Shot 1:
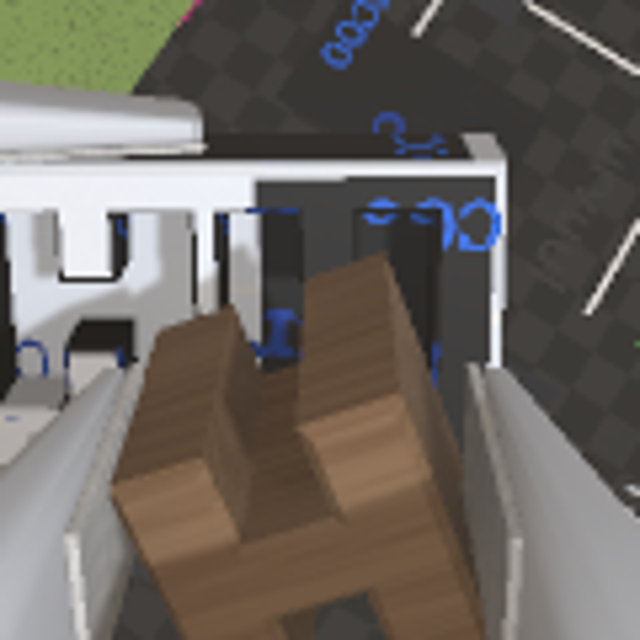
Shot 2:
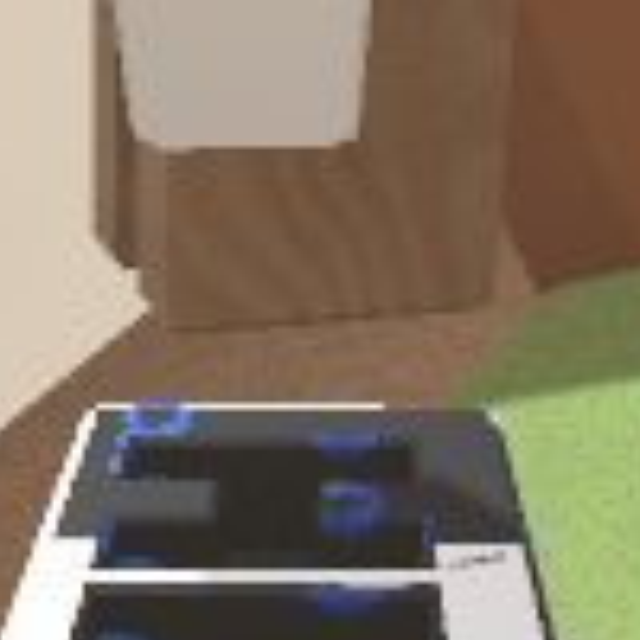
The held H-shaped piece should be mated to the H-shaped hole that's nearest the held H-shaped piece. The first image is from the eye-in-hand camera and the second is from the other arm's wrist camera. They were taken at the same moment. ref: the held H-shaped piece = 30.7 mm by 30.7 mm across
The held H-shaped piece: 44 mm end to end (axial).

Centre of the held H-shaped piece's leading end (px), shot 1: [312, 391]
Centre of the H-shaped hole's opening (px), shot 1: [328, 317]
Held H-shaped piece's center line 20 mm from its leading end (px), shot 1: [309, 464]
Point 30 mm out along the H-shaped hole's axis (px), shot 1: [326, 397]
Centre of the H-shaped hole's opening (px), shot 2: [268, 496]
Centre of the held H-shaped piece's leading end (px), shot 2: [281, 277]
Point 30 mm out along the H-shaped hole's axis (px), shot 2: [264, 215]
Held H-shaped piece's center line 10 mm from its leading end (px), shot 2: [284, 176]
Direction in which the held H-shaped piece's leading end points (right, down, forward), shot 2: [-0.03, 0.92, 0.40]
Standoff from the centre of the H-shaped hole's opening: 24.3 mm
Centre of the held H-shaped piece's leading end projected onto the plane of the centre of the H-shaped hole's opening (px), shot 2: [284, 503]
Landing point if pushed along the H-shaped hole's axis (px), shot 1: [315, 327]

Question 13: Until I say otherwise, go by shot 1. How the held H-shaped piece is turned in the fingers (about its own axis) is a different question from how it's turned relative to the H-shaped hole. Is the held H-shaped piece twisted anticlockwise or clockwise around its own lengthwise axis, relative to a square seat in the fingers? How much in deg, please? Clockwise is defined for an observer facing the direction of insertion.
20.1 deg anticlockwise

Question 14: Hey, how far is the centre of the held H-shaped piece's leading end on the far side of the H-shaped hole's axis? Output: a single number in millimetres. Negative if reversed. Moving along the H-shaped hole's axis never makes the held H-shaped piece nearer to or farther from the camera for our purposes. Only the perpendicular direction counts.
1.7

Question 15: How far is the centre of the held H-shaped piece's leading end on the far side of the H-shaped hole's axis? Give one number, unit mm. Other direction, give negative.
1.7

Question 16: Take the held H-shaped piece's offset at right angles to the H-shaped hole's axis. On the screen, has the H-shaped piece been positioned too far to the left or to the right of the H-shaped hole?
It has been positioned too far to the left.

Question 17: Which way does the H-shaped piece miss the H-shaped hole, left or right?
left

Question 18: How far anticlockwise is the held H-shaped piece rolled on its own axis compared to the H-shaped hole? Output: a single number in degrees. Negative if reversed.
20.1

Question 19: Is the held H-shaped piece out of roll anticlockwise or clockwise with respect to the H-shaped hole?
Anticlockwise

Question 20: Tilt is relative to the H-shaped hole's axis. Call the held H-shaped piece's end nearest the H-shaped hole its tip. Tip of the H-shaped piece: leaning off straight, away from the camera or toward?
Toward

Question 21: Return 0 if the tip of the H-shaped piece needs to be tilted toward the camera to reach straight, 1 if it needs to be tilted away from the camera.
1

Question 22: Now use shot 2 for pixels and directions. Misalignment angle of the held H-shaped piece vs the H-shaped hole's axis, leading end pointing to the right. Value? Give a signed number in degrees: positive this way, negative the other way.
-1.9

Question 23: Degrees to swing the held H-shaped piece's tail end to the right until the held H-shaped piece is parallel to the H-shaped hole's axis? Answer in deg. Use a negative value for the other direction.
-1.9
